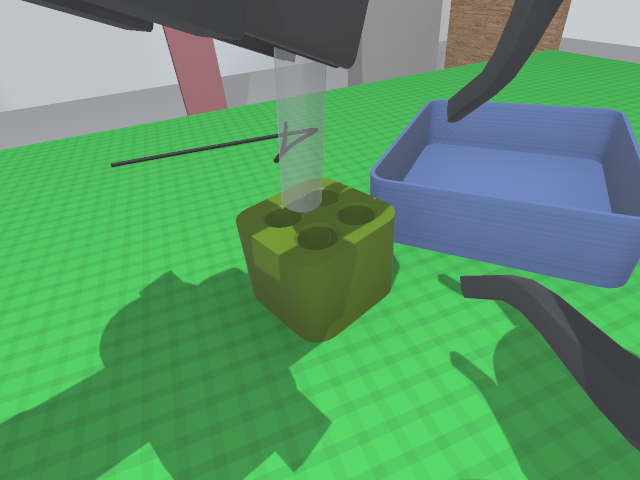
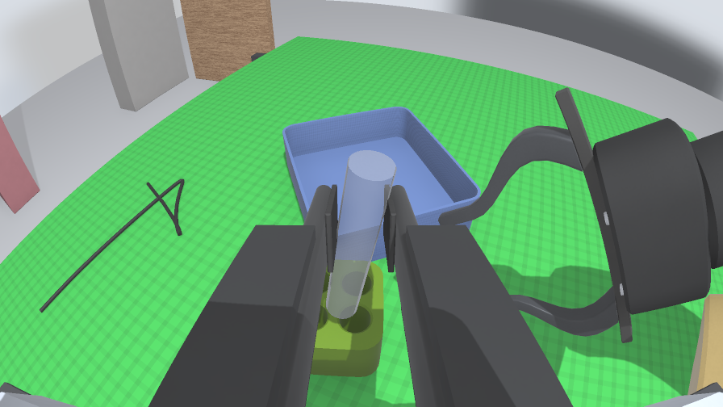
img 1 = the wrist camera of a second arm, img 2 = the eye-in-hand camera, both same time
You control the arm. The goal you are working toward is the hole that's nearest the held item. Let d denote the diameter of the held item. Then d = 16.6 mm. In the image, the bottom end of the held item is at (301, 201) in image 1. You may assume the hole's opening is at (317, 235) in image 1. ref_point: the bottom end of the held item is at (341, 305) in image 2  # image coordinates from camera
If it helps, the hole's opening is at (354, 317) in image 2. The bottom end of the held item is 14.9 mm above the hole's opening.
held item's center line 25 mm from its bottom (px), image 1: (301, 147)
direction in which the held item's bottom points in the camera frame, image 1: [-0.03, 0.74, 0.67]
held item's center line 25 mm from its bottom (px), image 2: (347, 279)
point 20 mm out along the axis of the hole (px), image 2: (354, 299)
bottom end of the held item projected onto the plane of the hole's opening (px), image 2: (342, 318)
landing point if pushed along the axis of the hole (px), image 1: (305, 230)
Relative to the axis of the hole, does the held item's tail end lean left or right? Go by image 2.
right
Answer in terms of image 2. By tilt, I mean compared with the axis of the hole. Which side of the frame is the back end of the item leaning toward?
Right
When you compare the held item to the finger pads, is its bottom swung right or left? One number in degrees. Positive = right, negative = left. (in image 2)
-9
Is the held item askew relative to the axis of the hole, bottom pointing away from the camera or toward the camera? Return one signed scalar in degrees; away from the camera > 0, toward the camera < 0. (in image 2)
1
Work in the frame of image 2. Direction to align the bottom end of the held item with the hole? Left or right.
right
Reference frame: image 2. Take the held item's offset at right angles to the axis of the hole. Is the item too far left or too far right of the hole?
left
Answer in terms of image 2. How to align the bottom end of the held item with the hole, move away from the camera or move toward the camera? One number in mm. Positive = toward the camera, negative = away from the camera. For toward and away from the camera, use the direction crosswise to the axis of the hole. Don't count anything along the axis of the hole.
0
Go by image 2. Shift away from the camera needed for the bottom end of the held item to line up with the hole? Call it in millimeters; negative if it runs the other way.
0
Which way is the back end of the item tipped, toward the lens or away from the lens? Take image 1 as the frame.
Toward the lens
